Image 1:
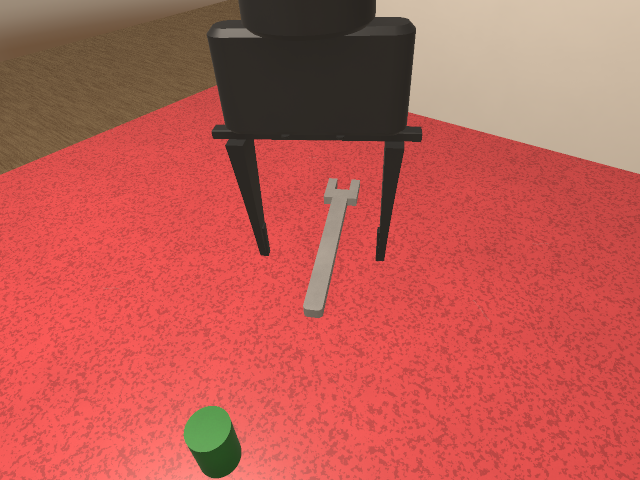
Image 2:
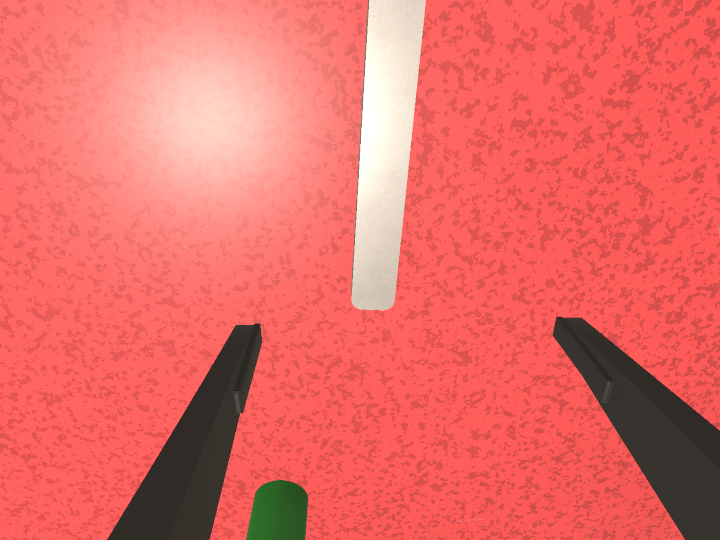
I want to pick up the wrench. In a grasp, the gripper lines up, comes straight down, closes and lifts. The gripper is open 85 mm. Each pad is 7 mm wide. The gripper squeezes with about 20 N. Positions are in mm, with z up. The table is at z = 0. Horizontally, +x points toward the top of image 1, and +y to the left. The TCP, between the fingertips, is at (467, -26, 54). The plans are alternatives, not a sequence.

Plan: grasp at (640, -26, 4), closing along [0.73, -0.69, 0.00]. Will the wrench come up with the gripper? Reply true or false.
false

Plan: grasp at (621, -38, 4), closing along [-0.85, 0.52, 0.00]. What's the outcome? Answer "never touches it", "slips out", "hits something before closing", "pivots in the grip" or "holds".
holds

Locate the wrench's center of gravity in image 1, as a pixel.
(332, 230)

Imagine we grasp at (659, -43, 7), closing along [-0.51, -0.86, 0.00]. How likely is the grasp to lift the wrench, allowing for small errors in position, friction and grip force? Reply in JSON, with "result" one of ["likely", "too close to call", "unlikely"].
{"result": "unlikely"}

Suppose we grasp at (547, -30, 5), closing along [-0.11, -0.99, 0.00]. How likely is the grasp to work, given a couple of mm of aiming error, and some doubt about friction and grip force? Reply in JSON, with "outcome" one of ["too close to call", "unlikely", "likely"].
{"outcome": "likely"}
